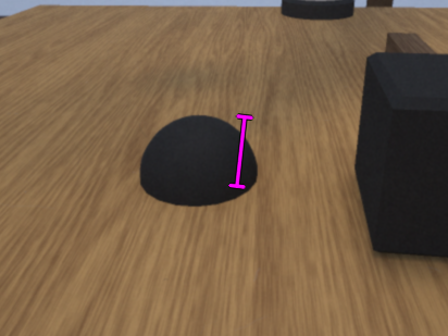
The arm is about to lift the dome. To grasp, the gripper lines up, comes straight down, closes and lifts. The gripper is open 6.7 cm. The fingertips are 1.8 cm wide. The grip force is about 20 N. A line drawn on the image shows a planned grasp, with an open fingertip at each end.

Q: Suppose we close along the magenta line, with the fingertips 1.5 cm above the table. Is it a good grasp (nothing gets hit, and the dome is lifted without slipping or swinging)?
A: No
